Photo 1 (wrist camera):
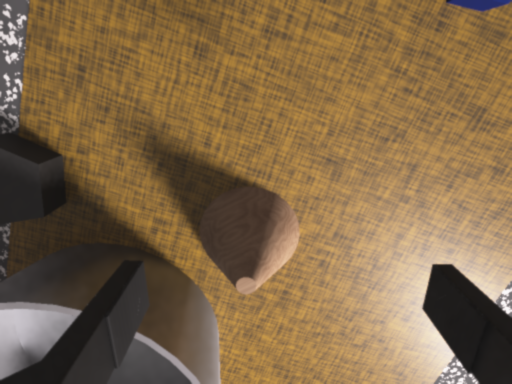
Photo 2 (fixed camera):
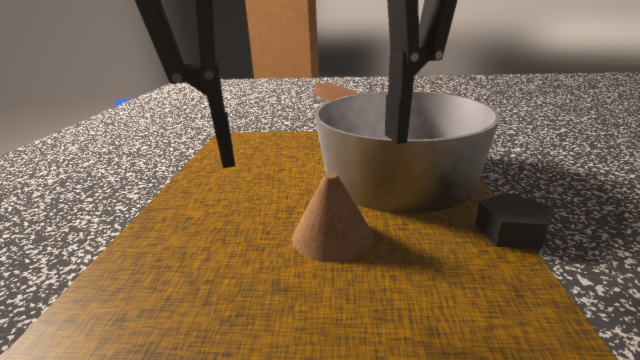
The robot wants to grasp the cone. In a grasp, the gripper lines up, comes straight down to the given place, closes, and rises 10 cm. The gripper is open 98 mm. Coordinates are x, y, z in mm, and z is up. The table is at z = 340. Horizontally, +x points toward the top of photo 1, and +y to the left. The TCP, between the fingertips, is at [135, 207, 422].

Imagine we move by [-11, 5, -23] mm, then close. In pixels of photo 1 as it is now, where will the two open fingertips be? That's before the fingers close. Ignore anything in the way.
[157, 270] and [384, 273]

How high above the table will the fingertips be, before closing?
58 mm

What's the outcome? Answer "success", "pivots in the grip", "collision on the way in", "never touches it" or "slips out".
never touches it

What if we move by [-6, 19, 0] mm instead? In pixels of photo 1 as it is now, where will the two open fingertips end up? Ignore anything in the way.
[96, 297] and [370, 301]

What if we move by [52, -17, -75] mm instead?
[217, 111] and [406, 112]
